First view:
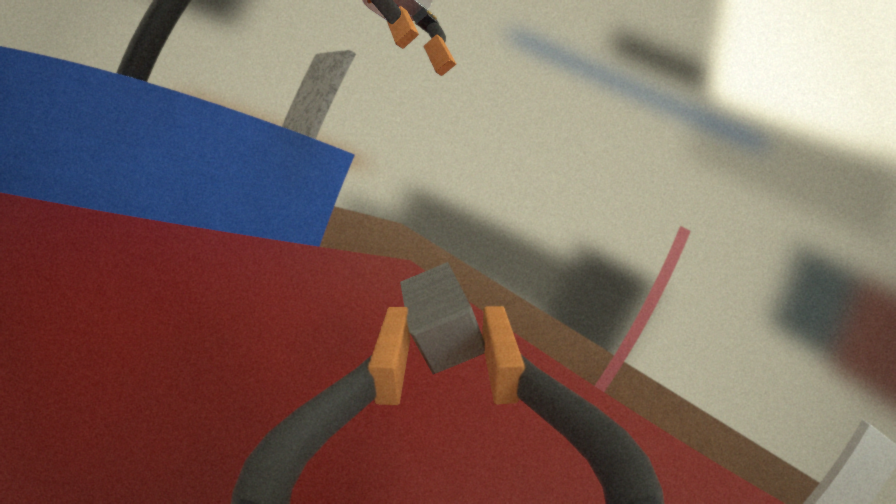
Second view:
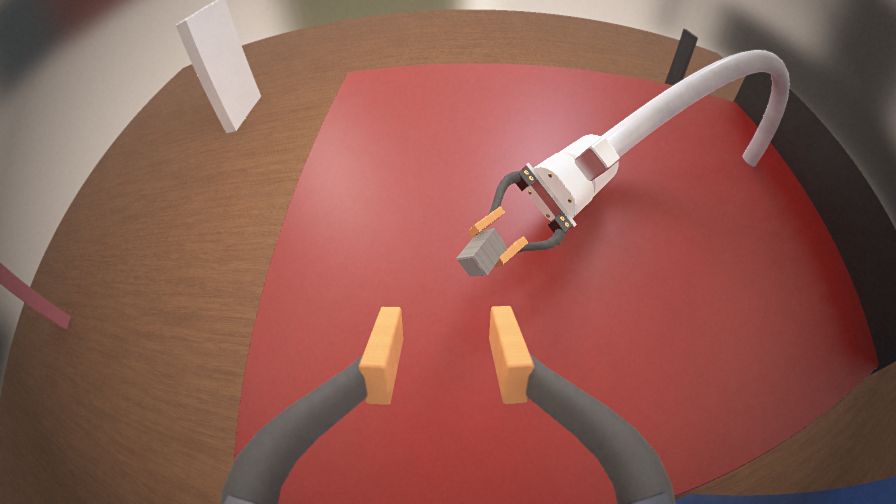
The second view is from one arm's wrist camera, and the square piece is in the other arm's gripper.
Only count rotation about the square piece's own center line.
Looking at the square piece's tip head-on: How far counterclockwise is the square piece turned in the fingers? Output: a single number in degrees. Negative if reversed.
-19
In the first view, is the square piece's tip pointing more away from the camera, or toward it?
away
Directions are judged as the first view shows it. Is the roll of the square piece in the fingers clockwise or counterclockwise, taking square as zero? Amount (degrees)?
counterclockwise, 19 degrees
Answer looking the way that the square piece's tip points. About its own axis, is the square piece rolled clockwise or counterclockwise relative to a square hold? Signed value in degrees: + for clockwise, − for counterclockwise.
-19
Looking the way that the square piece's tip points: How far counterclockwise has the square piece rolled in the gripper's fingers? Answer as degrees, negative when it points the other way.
19
